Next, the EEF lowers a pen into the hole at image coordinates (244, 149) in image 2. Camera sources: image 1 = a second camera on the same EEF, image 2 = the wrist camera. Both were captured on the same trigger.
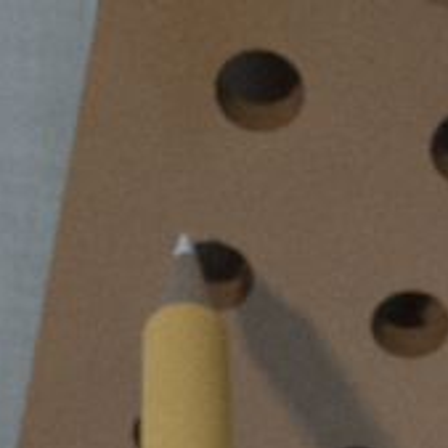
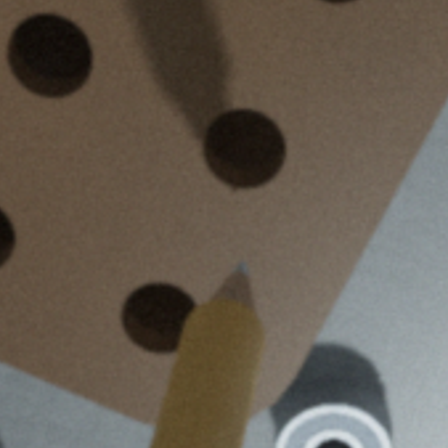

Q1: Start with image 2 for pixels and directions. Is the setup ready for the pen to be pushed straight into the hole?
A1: No. Swing the pen's back end 4° to the right, pivoting on its leading end. Move the pen 0.0012 m to the left and 0.0115 m nearer to the camera. Then guide it straight in.
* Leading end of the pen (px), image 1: (184, 237)
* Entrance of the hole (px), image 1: (211, 277)
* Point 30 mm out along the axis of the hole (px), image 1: (198, 428)
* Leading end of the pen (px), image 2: (242, 264)
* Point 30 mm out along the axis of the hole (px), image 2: (234, 250)
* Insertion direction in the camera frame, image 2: [0.00, -0.60, 0.80]
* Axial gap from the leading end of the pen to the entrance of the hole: 0.0087 m
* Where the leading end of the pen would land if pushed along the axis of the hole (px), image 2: (245, 235)
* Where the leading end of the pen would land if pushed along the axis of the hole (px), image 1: (189, 196)

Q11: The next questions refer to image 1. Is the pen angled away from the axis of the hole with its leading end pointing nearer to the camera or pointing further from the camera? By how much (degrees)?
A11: 1° further
